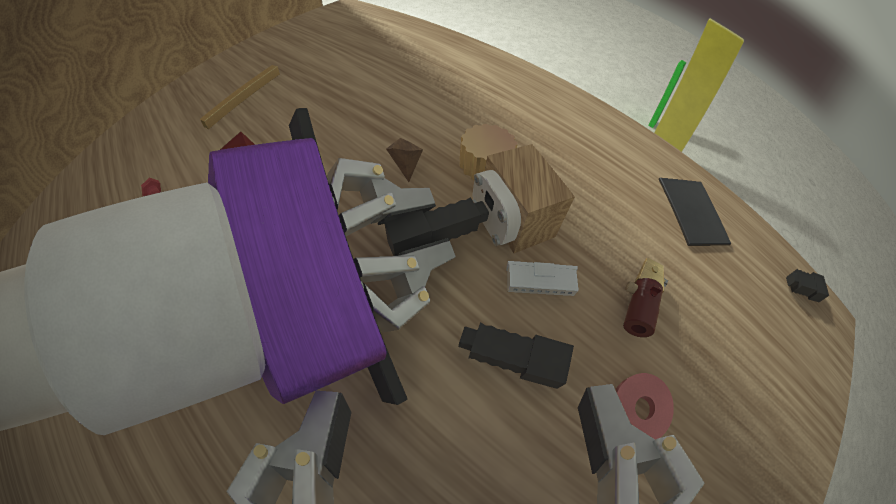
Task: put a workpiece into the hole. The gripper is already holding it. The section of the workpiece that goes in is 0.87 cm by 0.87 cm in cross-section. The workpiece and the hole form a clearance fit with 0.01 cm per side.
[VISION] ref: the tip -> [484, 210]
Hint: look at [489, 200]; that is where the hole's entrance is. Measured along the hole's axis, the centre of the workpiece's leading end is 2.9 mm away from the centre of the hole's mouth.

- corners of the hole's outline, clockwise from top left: [486, 189], [494, 201], [492, 212], [484, 200]
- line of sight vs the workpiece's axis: 69 deg
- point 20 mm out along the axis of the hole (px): [453, 212]
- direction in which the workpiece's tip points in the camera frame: [0.91, -0.33, 0.24]
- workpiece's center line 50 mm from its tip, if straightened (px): [392, 242]
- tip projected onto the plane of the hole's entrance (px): [489, 209]
